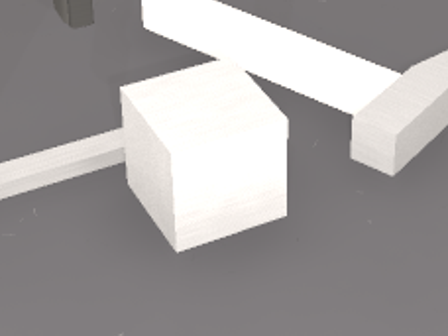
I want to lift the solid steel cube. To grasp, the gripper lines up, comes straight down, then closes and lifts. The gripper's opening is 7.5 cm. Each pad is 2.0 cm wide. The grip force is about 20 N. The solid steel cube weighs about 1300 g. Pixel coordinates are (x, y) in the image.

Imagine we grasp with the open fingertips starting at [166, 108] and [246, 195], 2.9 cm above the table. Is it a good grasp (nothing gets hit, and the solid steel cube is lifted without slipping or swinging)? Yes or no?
Yes
